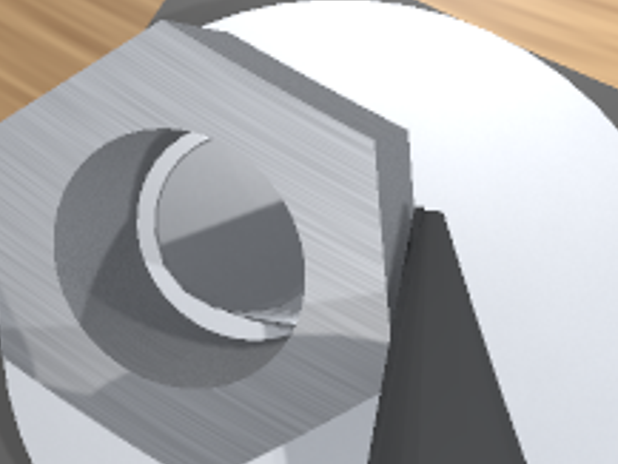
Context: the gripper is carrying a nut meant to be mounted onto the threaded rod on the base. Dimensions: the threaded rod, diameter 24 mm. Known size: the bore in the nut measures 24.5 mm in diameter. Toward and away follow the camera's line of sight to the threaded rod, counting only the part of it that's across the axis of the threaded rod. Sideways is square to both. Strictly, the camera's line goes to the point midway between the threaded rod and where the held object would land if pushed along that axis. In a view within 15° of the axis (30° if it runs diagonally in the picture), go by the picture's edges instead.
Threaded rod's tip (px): [241, 219]
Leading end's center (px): [241, 232]
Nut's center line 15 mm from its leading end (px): [194, 252]
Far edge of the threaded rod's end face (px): [170, 175]
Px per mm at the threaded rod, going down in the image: 7.9
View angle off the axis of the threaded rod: 20°
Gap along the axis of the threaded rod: 0.012 m
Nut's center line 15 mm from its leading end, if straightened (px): [195, 206]
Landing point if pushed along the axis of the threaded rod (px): [271, 249]

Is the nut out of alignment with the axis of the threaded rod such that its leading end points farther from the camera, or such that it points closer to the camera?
Farther

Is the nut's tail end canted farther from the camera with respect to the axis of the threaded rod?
No

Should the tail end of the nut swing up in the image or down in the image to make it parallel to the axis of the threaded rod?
Up

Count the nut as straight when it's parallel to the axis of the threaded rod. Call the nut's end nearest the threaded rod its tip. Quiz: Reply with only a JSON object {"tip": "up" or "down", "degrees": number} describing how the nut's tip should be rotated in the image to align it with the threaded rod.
{"tip": "down", "degrees": 16}

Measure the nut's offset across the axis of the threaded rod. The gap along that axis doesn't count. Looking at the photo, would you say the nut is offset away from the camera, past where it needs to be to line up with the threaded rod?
No

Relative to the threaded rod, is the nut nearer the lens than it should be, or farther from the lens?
Nearer
